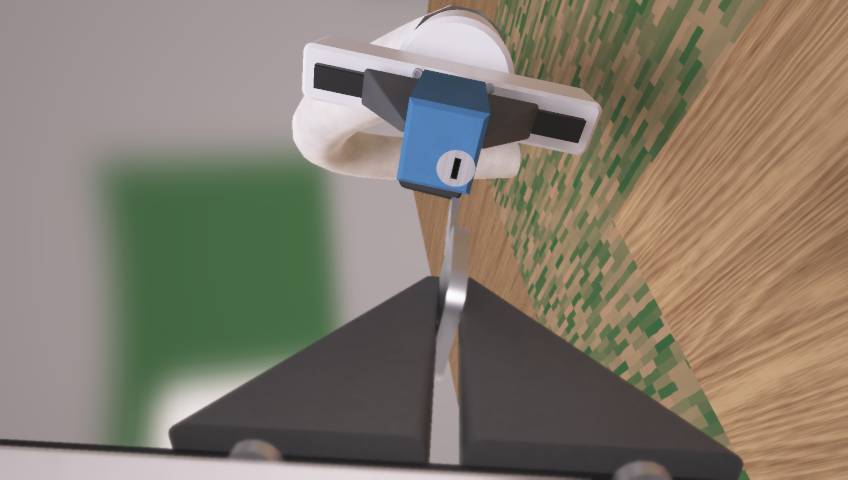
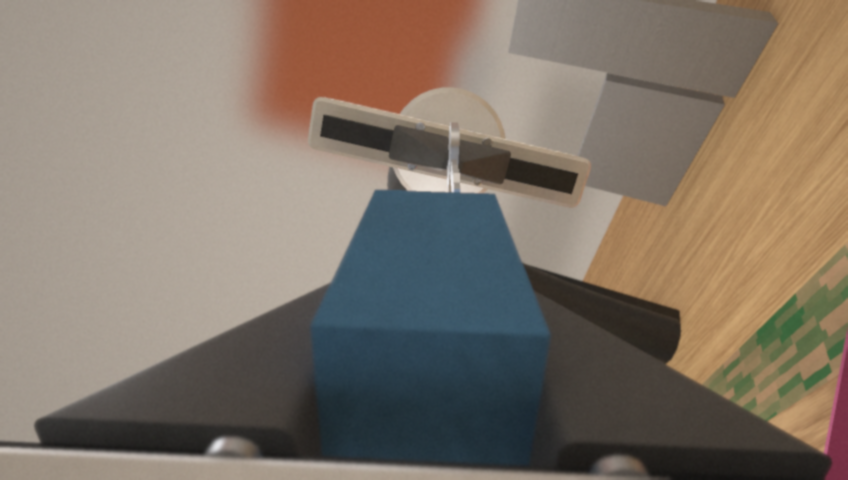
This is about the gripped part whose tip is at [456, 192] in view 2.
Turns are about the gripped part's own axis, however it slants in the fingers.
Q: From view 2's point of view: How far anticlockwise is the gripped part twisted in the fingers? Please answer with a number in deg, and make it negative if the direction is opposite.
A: 11
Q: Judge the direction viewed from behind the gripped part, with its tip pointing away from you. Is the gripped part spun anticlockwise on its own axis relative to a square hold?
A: No
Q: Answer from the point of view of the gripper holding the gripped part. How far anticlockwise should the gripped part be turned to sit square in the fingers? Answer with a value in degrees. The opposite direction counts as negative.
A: 11
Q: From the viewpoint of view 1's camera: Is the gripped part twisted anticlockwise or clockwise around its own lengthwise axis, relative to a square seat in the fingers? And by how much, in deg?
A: Clockwise, 11°
